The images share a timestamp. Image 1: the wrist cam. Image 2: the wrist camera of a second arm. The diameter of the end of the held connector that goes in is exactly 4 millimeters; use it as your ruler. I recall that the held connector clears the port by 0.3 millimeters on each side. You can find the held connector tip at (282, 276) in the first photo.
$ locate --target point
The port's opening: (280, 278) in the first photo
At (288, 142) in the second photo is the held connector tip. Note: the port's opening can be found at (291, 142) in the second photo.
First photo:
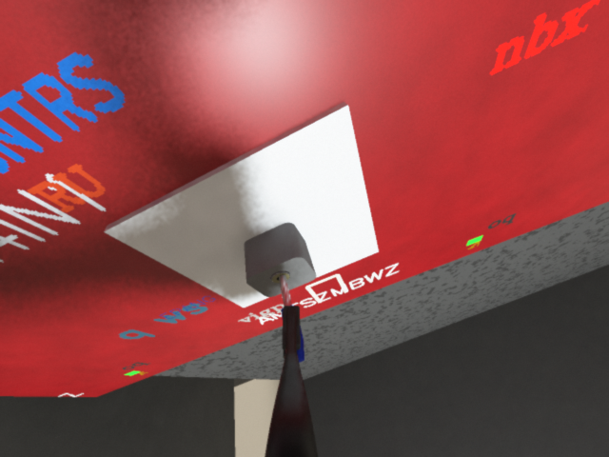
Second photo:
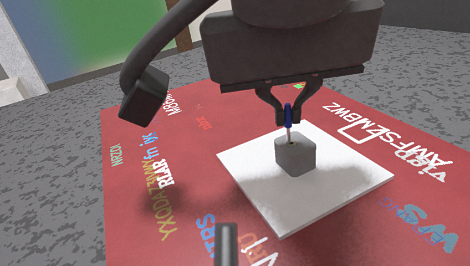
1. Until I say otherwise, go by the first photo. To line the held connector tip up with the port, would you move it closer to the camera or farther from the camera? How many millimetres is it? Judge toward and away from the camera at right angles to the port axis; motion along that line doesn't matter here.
2 mm farther

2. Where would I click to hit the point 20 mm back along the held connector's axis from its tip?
(289, 313)

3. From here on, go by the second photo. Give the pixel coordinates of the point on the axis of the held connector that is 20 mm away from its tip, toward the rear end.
(288, 124)

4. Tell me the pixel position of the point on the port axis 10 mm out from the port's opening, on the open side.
(290, 133)

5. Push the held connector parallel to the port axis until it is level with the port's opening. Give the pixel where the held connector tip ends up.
(288, 142)

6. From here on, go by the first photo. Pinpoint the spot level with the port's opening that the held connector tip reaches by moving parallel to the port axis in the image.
(282, 275)
